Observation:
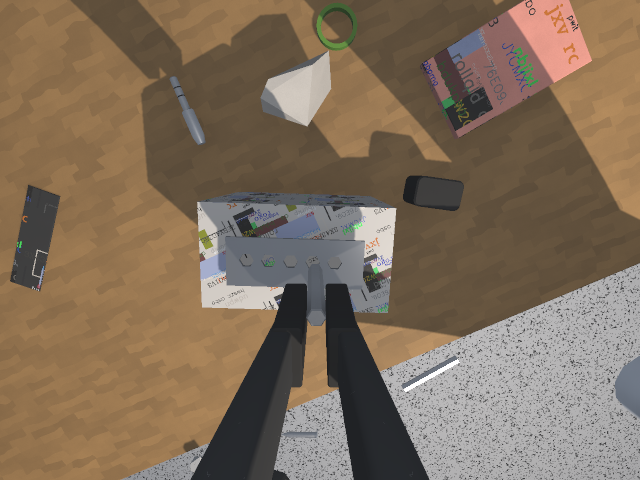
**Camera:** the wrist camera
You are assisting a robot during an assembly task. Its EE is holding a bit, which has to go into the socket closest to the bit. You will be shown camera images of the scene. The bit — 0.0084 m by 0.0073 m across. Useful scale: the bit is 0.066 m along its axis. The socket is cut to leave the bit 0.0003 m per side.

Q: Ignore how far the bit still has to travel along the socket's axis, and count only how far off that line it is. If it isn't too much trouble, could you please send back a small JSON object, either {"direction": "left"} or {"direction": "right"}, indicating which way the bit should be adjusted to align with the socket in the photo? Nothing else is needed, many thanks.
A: {"direction": "left"}
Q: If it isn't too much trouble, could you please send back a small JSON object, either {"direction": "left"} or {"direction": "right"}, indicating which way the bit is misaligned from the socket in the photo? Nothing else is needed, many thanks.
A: {"direction": "right"}
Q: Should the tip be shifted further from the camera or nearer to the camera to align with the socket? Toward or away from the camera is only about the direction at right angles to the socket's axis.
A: nearer
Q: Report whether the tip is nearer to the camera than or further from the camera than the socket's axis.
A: further
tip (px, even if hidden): (315, 269)
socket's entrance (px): (312, 262)
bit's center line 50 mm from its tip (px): (316, 302)
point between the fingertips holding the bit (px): (316, 305)
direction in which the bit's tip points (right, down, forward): [-0.02, -0.21, 0.98]
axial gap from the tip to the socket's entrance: 7.2 mm
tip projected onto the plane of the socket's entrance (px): (315, 266)
